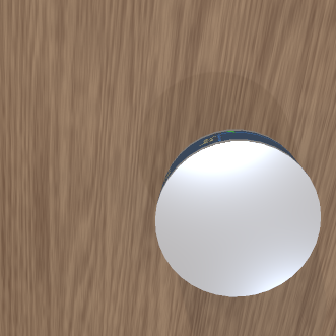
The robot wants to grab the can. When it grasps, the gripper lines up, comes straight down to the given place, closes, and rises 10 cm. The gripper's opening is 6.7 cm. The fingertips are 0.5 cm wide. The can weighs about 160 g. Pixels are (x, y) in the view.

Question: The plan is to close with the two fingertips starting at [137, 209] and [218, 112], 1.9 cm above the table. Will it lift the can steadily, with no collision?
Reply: No
